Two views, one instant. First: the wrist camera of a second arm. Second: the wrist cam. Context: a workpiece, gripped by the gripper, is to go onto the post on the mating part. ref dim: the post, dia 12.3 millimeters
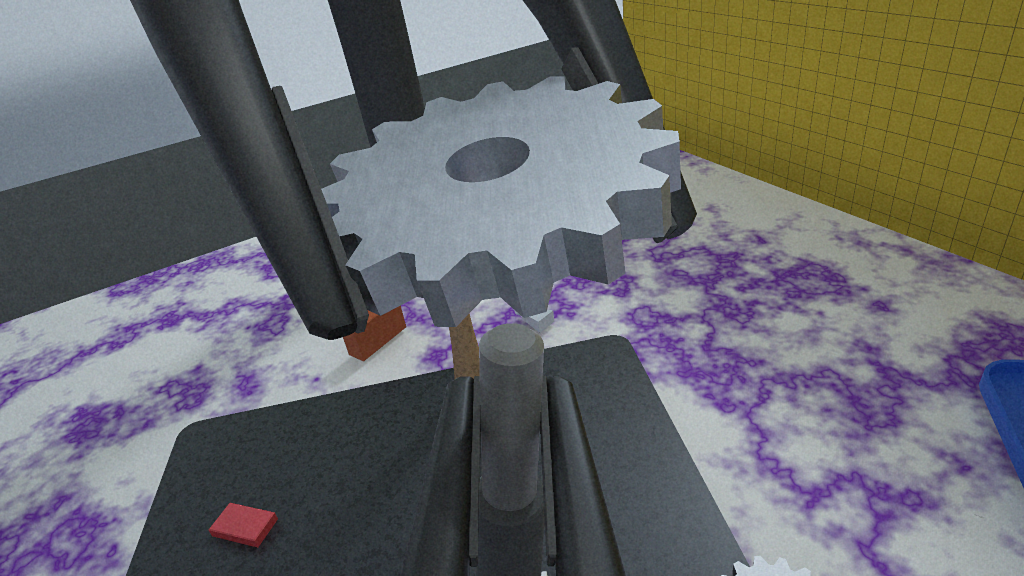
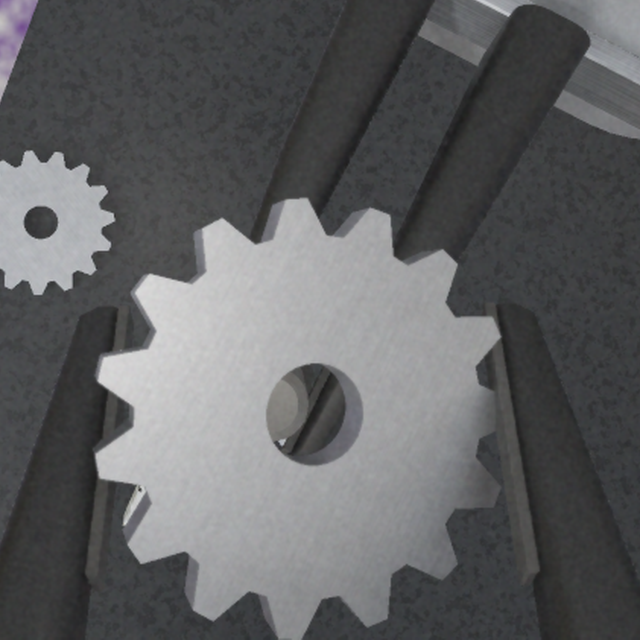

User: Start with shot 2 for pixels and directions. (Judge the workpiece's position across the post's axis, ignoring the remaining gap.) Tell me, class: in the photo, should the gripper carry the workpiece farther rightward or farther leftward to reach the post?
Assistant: It should carry it farther leftward.

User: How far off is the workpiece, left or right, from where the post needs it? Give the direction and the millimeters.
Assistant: 4.4 mm right

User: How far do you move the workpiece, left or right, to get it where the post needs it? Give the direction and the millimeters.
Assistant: 4.4 mm left

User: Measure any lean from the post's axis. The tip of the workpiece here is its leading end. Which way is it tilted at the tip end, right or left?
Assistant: left

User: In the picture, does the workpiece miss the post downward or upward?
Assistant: It misses upward in the picture.
